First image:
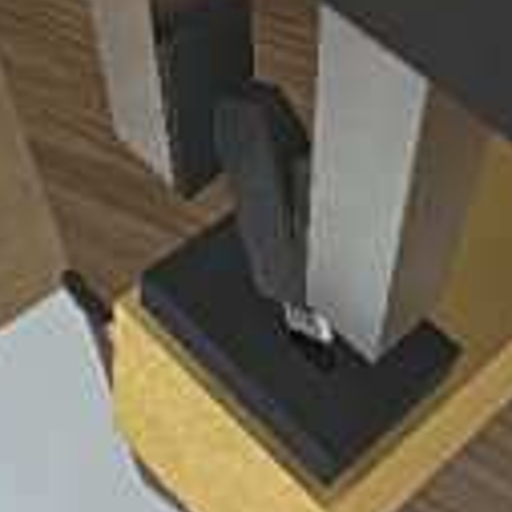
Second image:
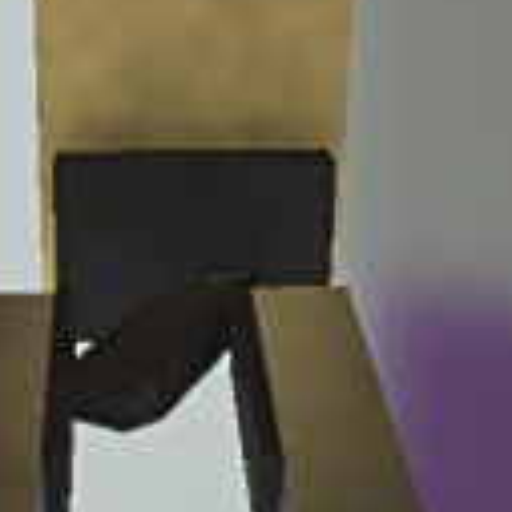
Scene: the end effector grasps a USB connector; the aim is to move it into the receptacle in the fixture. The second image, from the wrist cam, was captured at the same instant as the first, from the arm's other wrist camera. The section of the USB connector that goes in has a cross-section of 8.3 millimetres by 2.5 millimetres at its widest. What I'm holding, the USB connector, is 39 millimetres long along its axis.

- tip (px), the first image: [311, 329]
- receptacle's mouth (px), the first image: [312, 348]
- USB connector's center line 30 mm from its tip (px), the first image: [264, 152]
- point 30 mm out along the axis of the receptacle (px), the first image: [348, 224]
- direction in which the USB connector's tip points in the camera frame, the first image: [0.22, 0.83, 0.51]
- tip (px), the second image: [226, 287]
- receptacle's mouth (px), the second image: [230, 277]
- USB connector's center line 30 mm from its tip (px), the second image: [133, 375]
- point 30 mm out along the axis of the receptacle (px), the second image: [253, 370]
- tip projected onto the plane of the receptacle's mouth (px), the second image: [224, 277]
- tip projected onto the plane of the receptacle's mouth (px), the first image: [307, 344]
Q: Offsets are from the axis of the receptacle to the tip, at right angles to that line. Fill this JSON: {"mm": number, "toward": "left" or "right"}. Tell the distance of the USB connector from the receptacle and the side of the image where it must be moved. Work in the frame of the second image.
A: {"mm": 1, "toward": "right"}
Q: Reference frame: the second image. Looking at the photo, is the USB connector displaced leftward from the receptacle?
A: Yes
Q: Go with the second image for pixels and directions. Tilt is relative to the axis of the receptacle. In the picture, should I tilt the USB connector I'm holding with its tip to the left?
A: Yes
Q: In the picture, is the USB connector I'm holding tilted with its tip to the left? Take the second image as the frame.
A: No
